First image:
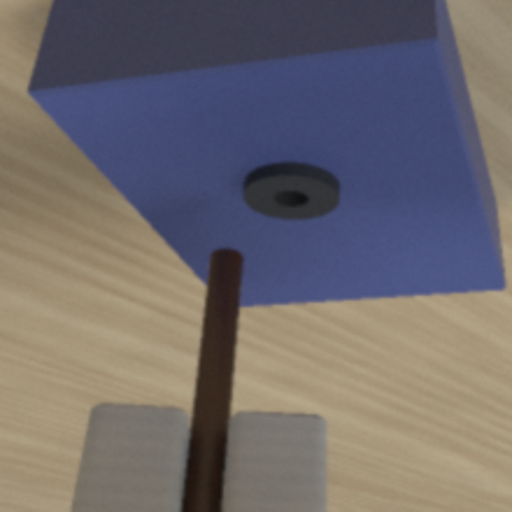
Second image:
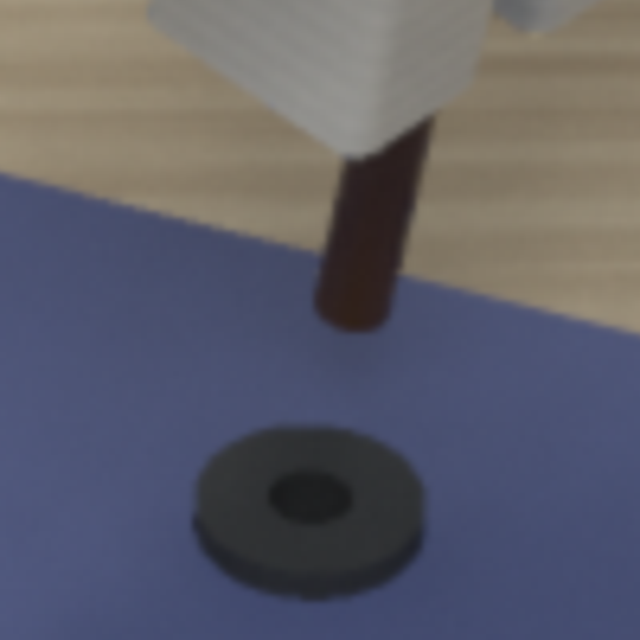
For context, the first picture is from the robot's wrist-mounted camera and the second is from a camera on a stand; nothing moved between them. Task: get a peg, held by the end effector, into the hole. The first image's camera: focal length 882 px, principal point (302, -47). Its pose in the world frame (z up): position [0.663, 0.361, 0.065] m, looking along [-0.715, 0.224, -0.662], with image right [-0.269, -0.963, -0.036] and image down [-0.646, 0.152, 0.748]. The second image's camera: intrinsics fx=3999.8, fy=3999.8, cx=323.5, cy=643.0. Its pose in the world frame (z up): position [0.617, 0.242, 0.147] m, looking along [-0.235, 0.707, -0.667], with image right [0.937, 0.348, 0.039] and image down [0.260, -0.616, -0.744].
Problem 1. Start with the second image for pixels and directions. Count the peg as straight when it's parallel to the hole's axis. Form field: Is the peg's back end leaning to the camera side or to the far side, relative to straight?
The back end leans 5.6° to the camera side.

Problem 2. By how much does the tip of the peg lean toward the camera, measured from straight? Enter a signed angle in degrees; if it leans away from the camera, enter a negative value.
-5.6°

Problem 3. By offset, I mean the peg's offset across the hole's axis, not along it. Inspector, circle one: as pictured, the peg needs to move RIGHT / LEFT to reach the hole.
Left

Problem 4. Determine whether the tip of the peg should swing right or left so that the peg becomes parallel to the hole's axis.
right

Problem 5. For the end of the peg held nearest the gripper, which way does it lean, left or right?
right

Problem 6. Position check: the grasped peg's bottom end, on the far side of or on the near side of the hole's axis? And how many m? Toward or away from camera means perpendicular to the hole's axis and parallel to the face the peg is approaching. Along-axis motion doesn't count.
far side, 0.0080 m
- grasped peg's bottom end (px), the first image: (227, 257)
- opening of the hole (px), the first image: (291, 198)
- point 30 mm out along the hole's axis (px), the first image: (277, 478)
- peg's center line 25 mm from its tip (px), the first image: (204, 485)
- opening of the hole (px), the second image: (310, 497)
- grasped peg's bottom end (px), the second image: (351, 305)
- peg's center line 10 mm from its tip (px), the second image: (384, 160)
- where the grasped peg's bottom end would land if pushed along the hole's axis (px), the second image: (346, 402)
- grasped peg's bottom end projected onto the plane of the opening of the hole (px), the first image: (231, 208)

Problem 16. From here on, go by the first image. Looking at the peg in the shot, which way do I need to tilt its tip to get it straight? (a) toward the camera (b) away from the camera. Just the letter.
a

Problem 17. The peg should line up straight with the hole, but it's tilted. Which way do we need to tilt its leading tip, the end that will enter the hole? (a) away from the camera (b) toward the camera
b
